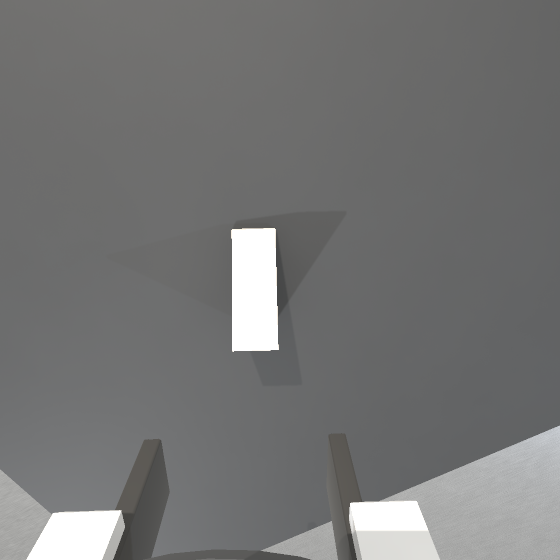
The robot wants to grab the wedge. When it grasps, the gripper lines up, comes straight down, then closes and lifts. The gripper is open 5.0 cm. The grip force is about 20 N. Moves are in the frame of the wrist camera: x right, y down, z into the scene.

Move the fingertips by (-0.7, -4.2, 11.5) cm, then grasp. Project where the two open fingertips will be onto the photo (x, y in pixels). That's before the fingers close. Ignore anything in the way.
(211, 305) and (292, 303)

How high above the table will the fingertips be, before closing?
2.6 cm

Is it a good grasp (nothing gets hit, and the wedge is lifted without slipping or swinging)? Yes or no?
Yes
